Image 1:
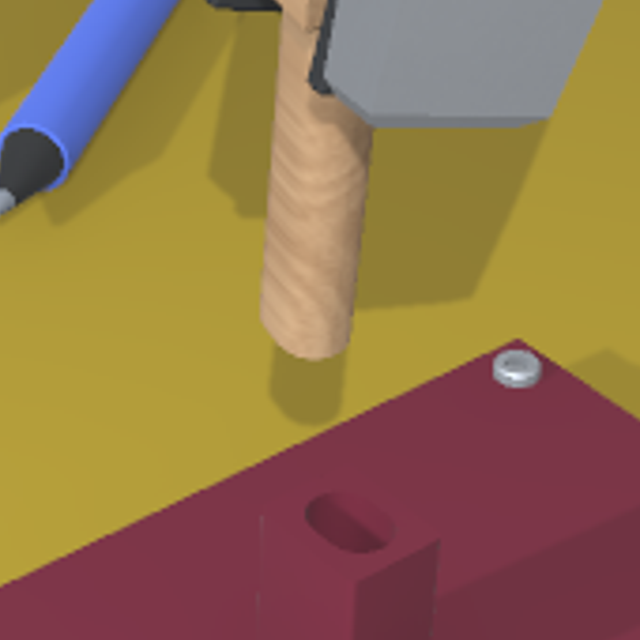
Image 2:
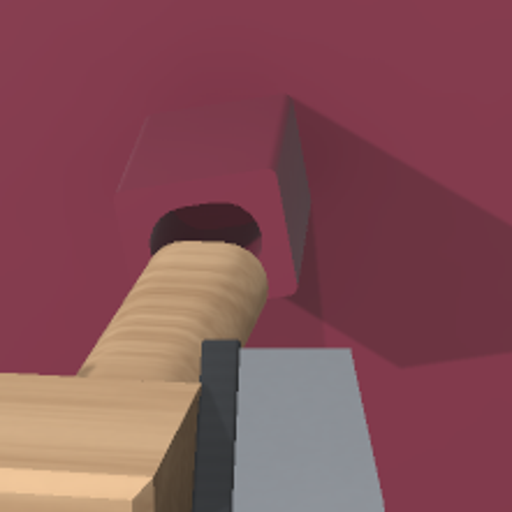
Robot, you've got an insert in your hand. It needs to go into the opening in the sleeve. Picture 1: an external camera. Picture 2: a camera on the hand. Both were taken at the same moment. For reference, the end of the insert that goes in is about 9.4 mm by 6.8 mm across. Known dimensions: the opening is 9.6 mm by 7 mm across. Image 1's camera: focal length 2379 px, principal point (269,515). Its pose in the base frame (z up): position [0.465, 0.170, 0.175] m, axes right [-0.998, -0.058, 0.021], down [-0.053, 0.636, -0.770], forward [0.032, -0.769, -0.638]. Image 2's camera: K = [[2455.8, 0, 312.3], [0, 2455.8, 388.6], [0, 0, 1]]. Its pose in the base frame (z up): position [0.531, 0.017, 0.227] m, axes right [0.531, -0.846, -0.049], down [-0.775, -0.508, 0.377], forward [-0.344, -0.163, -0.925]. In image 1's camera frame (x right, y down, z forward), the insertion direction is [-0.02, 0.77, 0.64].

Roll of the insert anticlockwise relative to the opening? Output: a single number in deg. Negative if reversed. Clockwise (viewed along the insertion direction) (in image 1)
-10

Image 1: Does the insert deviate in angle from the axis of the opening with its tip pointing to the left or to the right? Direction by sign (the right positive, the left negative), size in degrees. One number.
-3

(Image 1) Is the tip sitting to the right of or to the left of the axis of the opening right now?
Left

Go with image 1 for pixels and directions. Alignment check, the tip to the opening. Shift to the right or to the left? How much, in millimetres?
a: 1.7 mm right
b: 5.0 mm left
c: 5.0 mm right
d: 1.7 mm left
c

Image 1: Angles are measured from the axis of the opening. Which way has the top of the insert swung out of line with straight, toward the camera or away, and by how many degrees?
Toward the camera, 5°

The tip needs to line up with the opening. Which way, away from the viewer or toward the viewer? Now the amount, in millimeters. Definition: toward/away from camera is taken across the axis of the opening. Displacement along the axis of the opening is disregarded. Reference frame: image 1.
Away, 0.5 mm

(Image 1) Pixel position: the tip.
(304,324)

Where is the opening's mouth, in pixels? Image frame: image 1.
(350,521)

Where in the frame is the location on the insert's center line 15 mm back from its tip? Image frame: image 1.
(317,187)

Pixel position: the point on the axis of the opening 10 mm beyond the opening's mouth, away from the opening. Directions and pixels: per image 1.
(354,437)

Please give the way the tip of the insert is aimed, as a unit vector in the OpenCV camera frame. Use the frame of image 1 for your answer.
[-0.06, 0.71, 0.70]

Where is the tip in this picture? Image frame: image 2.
(206,284)

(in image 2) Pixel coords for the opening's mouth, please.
(205,243)

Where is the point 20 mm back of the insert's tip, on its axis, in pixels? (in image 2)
(151,382)

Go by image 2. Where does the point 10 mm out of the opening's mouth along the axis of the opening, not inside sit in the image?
(194,283)

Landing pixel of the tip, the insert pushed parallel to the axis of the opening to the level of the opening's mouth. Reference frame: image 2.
(230,192)

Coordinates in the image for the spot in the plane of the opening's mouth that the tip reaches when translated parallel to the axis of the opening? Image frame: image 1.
(297,522)
